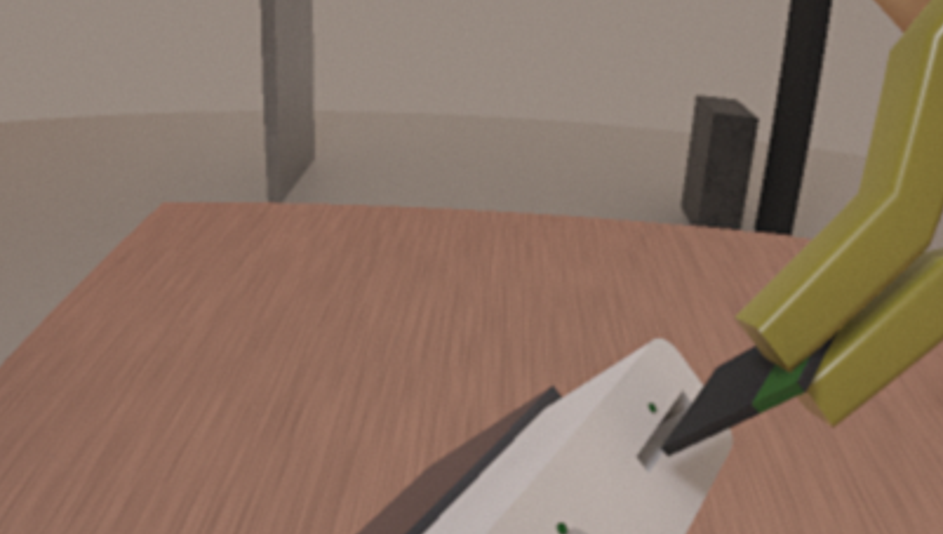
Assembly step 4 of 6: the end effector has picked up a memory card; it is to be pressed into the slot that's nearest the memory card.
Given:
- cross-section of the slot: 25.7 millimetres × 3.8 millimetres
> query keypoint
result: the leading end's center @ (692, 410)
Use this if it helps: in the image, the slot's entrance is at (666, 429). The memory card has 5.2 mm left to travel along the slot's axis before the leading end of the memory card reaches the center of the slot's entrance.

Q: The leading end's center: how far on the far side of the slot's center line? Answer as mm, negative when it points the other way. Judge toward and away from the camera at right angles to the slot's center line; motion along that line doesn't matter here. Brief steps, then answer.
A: Leading end at (692, 410), slot at (666, 429)
Gap along the axis ≈ 5.2 mm
Pushed straight in, it lands at (670, 422)
Its miss has a component of 6.5 px away from the camera
Scale that way ≈ 2.88 px/mm
Offset = 6.5 / 2.88 = 2.3 mm
Answer: 2.3
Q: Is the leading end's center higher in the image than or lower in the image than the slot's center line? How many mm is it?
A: Higher, 0.7 mm
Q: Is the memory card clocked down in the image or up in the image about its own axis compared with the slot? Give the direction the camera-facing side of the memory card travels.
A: Down
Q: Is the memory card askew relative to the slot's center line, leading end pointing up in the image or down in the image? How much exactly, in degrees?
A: Up, 1°
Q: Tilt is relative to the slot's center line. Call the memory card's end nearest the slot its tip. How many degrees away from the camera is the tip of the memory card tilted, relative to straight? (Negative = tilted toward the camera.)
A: 14°
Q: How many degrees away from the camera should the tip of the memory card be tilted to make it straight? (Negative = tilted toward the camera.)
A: -14°
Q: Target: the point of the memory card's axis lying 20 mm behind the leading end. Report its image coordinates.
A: (772, 368)
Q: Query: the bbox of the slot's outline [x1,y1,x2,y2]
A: [635, 389, 693, 474]
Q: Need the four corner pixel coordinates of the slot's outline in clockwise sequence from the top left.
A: (682, 389), (693, 405), (648, 474), (635, 456)
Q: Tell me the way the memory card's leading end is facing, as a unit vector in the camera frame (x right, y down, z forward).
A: [-0.46, 0.33, 0.82]
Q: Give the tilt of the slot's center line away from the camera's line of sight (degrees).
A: 59°
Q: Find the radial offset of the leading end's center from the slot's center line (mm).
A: 2.4 mm
